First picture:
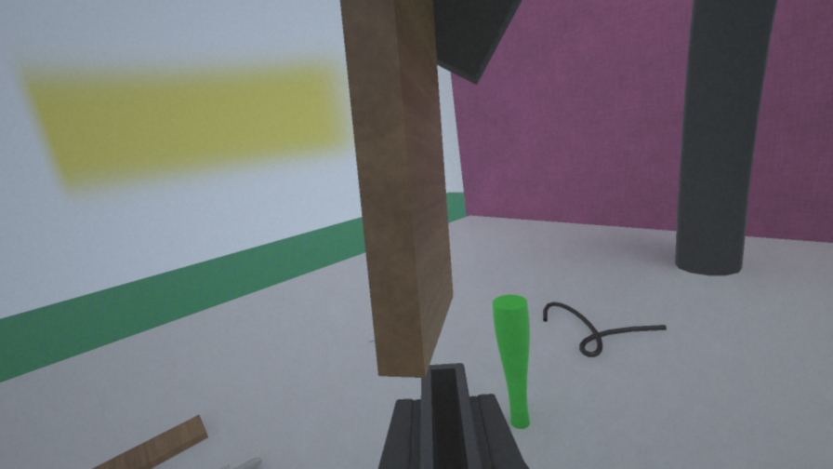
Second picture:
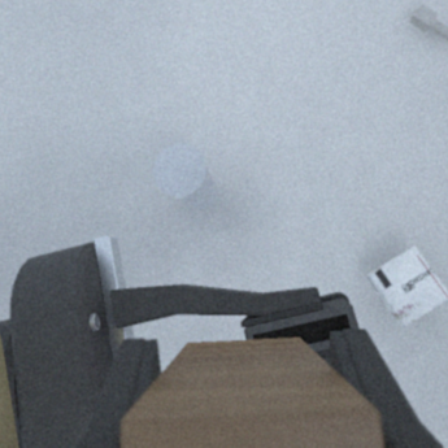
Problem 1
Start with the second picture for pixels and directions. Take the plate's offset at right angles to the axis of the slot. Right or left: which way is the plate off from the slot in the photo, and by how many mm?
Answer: Left, 14 mm
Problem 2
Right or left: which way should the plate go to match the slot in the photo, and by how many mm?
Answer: Right, 14 mm
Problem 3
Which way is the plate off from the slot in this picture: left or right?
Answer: left
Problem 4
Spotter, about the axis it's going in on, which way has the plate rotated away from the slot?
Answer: Clockwise
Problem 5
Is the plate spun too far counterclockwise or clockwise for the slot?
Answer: Clockwise
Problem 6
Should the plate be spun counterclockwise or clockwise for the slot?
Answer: Counterclockwise
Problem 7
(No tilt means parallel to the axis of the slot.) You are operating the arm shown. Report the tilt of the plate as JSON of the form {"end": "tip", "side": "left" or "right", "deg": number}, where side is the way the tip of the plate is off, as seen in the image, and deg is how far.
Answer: {"end": "tip", "side": "left", "deg": 7}
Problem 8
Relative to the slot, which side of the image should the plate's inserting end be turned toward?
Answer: Right
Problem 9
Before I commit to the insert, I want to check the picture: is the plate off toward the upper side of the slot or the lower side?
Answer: It's off toward the lower side in the picture.
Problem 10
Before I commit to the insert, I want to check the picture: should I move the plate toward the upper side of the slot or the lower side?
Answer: Move it toward the upper side in the picture.
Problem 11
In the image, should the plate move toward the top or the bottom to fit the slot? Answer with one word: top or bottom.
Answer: top
